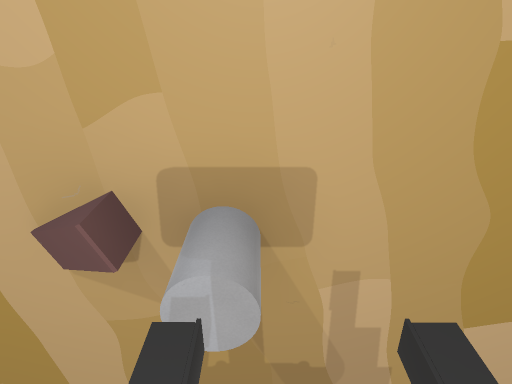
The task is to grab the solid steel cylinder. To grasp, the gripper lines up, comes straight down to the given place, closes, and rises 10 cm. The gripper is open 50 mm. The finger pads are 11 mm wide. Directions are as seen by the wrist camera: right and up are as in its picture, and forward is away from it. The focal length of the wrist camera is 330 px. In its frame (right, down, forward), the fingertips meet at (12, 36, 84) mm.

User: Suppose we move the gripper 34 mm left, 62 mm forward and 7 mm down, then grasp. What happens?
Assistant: It slips out as the fingers close.

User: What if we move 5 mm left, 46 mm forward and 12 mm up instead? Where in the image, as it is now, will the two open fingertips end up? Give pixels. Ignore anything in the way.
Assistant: (209, 255) and (336, 254)
